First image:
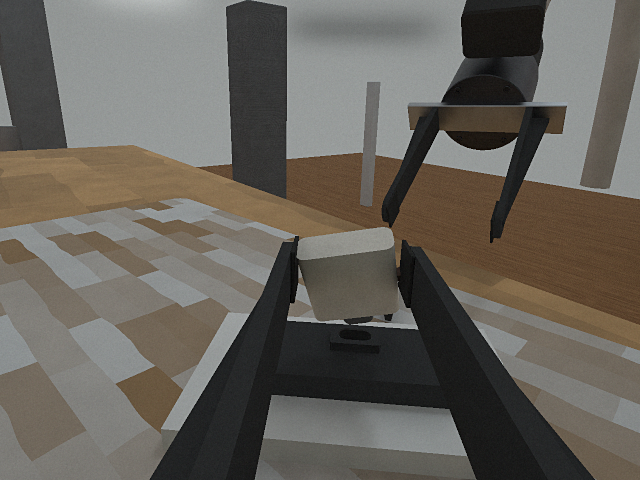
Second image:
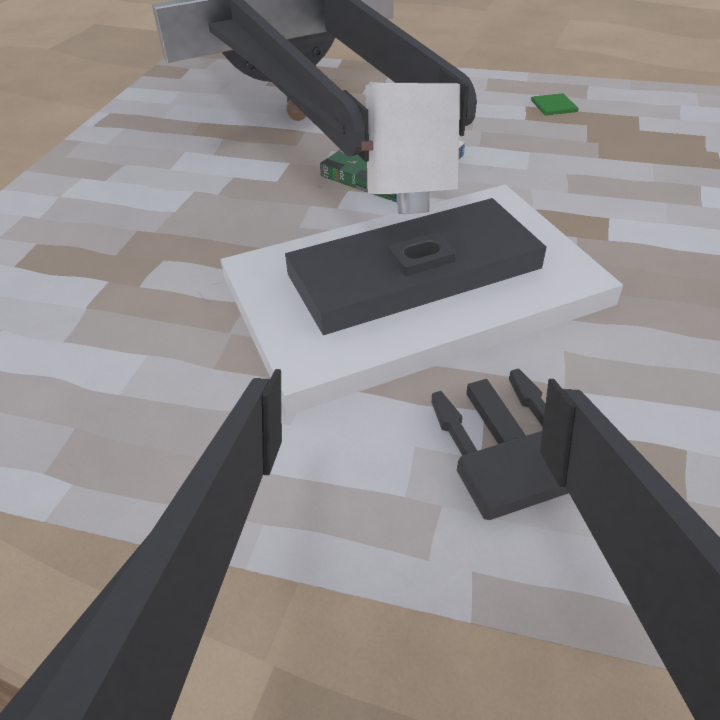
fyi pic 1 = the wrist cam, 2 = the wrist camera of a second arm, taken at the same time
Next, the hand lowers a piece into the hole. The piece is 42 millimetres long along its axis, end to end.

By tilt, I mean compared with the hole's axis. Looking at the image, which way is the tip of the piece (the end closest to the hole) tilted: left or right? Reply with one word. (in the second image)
right

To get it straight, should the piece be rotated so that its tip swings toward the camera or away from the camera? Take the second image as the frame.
Away from the camera

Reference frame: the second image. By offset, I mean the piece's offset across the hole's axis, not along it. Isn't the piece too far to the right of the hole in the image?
No

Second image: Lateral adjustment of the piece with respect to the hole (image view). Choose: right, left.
Right

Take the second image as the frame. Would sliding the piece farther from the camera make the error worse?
Yes
